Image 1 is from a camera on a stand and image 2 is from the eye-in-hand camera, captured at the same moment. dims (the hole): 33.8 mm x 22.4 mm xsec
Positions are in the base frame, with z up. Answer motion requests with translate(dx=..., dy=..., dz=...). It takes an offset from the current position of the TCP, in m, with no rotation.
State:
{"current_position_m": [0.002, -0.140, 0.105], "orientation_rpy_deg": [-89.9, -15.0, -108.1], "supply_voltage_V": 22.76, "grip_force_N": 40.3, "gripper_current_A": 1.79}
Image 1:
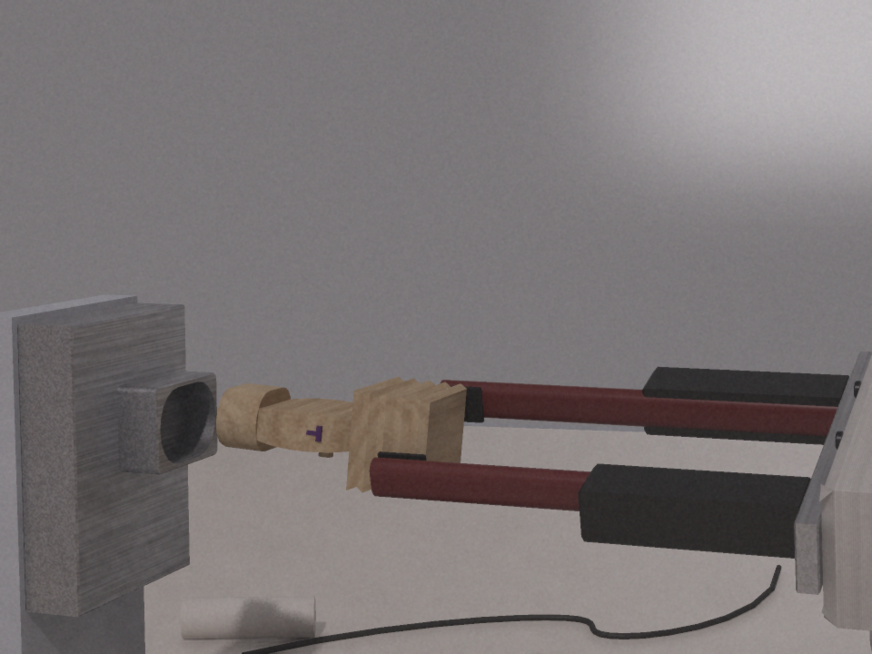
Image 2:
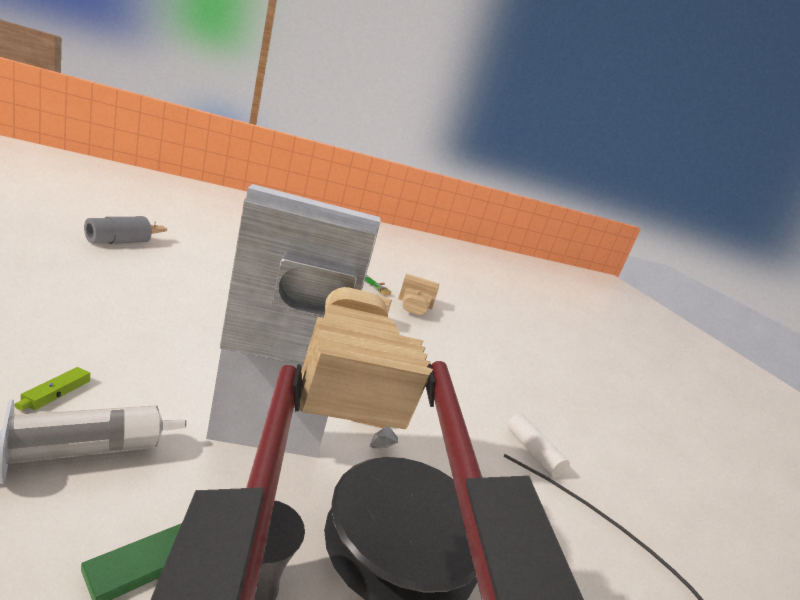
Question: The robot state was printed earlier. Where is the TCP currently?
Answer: [0.002, -0.140, 0.105]
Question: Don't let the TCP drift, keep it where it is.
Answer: translate(dx=0.000, dy=0.000, dz=0.000)
